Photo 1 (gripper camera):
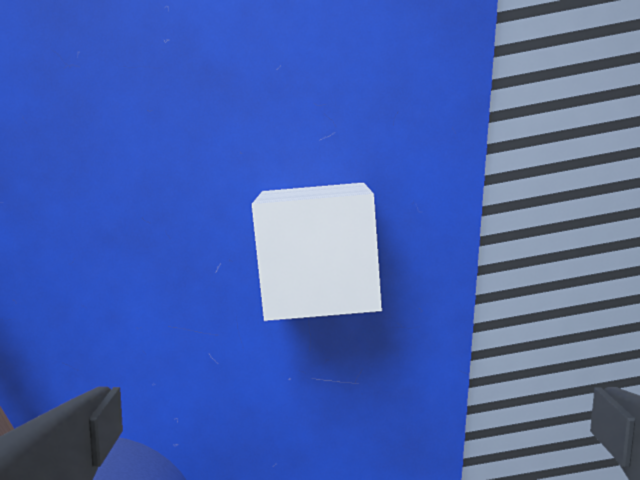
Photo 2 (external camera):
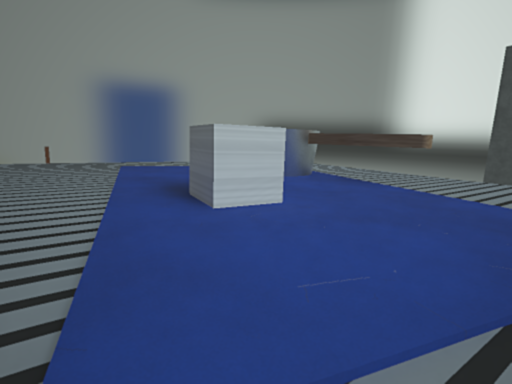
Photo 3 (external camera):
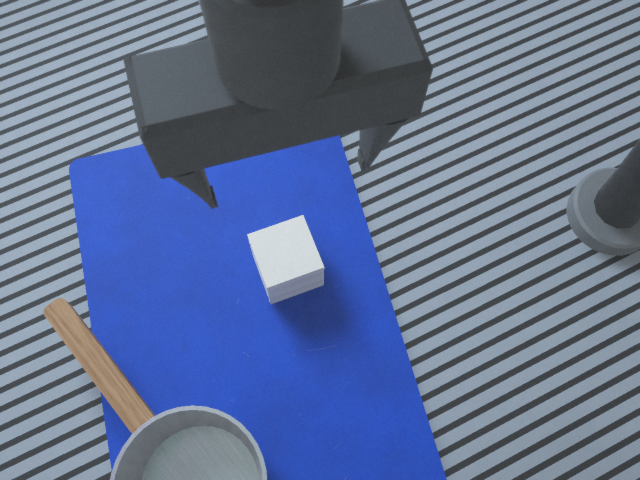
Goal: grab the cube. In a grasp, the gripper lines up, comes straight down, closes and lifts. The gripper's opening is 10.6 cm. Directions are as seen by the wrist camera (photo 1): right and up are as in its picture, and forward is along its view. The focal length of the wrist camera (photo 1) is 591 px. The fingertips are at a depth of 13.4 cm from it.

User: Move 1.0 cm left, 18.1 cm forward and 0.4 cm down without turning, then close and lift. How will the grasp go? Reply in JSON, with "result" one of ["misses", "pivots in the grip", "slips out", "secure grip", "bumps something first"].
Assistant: {"result": "slips out"}

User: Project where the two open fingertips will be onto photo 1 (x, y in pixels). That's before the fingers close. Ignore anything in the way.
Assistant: [217, 318] and [416, 318]

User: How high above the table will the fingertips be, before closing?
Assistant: 2.2 cm
